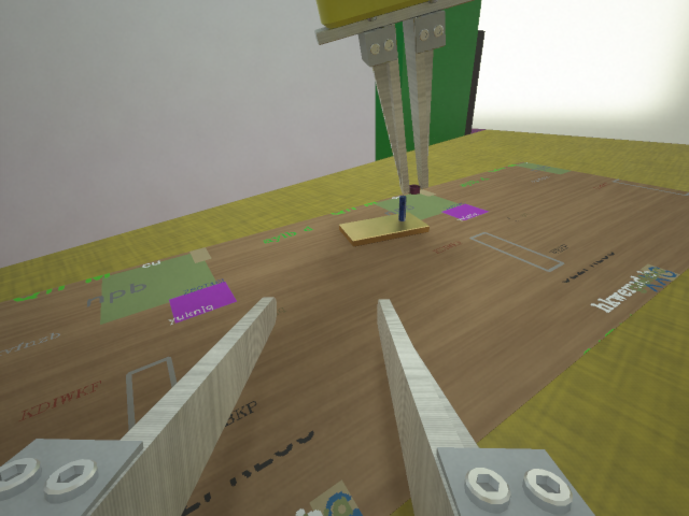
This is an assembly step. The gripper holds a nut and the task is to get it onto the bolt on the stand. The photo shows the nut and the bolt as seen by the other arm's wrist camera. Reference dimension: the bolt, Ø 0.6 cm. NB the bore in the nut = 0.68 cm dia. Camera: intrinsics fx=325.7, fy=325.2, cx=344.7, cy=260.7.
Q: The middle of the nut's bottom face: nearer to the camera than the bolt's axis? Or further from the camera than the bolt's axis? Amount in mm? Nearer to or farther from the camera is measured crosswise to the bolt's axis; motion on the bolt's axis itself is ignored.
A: Can't tell exactly from this view: somewhere between 4.0 mm nearer and 8.0 mm further. I'd look again from closer, or from another side.
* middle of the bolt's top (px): (403, 196)
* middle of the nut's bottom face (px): (413, 192)
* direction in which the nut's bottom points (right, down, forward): [0.03, 0.86, 0.52]
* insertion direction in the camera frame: [0.04, 0.87, 0.50]
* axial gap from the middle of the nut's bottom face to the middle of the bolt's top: 2.6 mm
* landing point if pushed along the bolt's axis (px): (413, 195)
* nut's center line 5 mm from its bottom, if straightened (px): (414, 186)
